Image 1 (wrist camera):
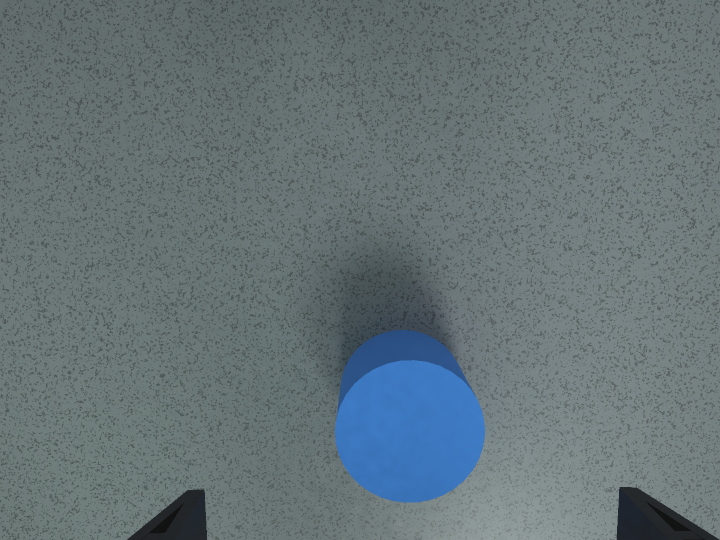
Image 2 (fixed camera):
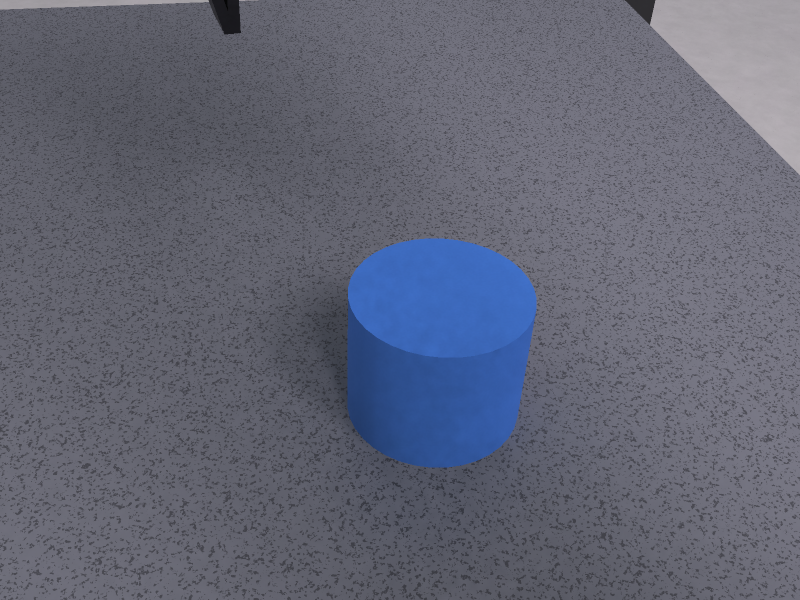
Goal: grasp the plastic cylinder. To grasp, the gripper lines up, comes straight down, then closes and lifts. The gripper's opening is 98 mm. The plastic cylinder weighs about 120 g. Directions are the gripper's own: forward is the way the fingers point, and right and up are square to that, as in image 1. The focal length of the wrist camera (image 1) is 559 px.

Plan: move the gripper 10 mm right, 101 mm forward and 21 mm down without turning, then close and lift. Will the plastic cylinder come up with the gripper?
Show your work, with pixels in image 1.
Open fingertips: (299, 423) and (532, 422)
Their height above the table: 34 mm
Way in: clear.
The fingers overlap it by 14 mm from their tips.
Width at the pads: 59 mm
Once gripped, the pads press on it head-on.
Weight: about 120 g
Center of mass: (405, 409), 2 mm horizontally from the middle of where it's gripped
The pads can hold that.
Answer: Yes.
